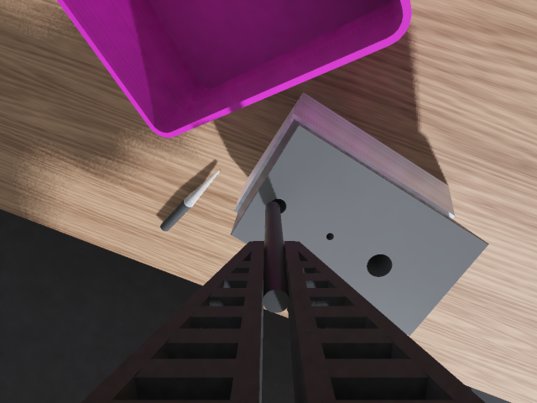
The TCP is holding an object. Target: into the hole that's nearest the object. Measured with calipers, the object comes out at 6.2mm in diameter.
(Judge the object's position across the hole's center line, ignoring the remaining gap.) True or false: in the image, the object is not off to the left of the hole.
False

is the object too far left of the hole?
yes
